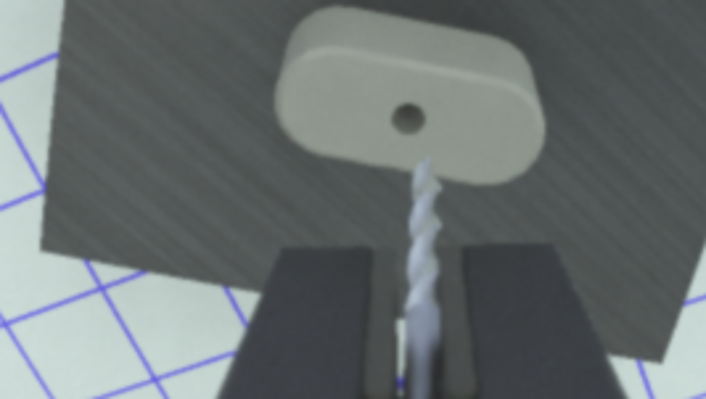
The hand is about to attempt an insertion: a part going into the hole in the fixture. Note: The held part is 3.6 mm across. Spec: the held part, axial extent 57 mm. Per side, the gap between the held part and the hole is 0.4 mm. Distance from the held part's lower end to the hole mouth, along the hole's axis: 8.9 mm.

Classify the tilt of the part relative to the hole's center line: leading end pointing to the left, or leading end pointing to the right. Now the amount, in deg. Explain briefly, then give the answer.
Leading end at (427, 170)
30 mm back along its center line: (423, 307)
If it were straight, that would be at (432, 298)
The difference has a component of 9.2 px to the left
At about 10.08 px/mm, that's 9.2 / 10.08 = 0.9 mm
Its rear end leans asin(0.9 / 30) = 2° that way, so its leading end points to the right
Final answer: 2 degrees right
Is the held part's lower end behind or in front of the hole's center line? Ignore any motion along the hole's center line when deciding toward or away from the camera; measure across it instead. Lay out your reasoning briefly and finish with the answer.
Leading end at (427, 170), hole at (408, 119)
Gap along the axis ≈ 8.9 mm
Pushed straight in, it lands at (426, 140)
Its miss has a component of 21.7 px away from the viewer
Scale that way ≈ 7.3 px/mm
Offset = 21.7 / 7.3 = 3.0 mm
Final answer: Behind
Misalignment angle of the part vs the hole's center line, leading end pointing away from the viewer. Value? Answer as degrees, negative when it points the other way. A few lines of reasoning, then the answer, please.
Leading end at (427, 170)
30 mm back along its center line: (423, 307)
If it were straight, that would be at (432, 298)
The difference has a component of 9.7 px away from the viewer
At about 8.63 px/mm, that's 9.7 / 8.63 = 1.1 mm
Its rear end leans asin(1.1 / 30) = 2° that way, so its leading end points toward the viewer
Final answer: -2
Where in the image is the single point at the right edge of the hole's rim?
(425, 118)
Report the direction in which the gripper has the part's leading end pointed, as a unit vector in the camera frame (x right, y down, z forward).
[0.00, -0.49, 0.87]
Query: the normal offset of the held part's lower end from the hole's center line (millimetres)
3.7
